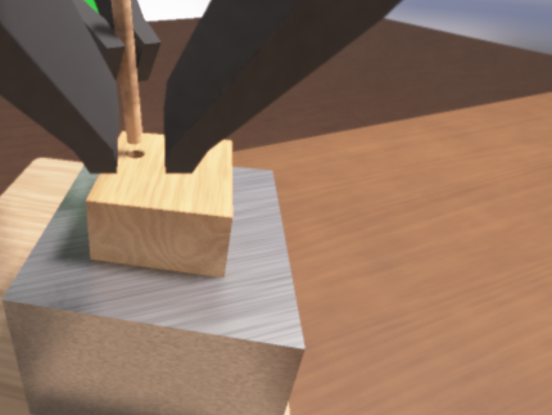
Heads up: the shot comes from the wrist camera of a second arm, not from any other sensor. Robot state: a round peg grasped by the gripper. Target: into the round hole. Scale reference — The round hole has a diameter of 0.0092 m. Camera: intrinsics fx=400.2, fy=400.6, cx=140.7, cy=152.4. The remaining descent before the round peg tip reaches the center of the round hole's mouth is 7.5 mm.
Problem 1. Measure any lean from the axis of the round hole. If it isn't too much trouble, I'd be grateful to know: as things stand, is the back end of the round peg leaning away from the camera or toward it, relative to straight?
Toward
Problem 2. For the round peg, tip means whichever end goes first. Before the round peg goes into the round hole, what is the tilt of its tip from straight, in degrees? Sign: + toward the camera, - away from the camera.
-3°
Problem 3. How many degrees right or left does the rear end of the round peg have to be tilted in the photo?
4° right.
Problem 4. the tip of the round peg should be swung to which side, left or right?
left
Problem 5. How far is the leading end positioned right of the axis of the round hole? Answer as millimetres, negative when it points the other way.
-0.3
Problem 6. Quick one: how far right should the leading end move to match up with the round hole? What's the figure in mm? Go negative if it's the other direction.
0.3
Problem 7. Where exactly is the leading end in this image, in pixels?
[134, 140]
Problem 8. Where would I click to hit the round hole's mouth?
[135, 153]
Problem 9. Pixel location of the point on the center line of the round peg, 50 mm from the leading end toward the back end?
[125, 44]
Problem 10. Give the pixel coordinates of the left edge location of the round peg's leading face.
[126, 141]
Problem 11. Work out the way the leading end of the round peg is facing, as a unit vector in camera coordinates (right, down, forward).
[0.08, 0.84, 0.53]
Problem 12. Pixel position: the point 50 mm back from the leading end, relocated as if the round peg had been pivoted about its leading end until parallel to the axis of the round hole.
[133, 42]
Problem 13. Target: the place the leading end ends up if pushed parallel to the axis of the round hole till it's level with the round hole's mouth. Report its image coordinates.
[134, 153]
